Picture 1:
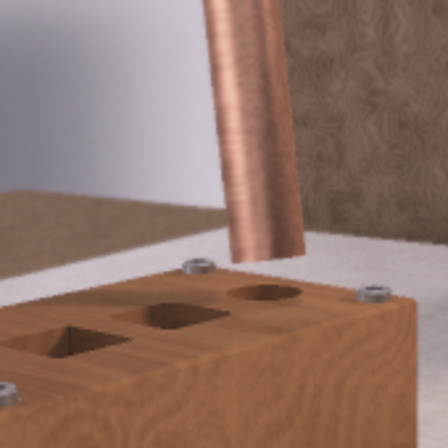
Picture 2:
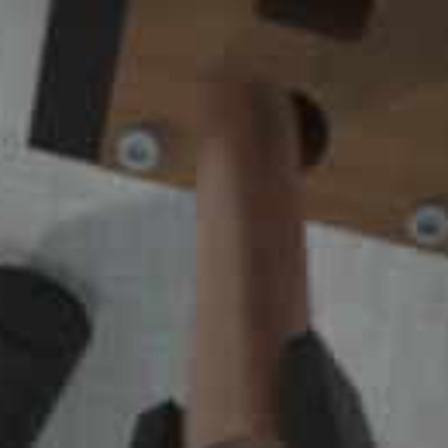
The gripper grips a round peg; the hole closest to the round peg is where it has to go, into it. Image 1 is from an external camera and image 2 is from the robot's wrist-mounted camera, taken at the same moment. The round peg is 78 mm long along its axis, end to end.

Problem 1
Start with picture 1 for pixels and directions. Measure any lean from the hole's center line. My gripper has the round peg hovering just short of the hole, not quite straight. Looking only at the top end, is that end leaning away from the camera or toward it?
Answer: Away from the camera.
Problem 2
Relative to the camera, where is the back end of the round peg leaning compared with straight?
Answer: Away from the camera
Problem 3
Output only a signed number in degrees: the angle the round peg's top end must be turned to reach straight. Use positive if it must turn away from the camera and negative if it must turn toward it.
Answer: -7
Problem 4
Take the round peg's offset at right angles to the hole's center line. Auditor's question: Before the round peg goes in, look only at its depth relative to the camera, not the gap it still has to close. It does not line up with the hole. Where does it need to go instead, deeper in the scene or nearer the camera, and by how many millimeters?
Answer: Deeper in the scene, 6 mm
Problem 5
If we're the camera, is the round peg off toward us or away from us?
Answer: toward us
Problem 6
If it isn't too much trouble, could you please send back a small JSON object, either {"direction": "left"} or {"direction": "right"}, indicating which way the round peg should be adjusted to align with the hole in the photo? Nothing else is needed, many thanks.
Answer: {"direction": "left"}
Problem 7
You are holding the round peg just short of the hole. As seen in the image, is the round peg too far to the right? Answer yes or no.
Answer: Yes
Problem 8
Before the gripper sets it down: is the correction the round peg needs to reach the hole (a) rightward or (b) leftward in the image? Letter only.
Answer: b
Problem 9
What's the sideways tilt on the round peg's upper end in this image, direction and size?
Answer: Left, 5°
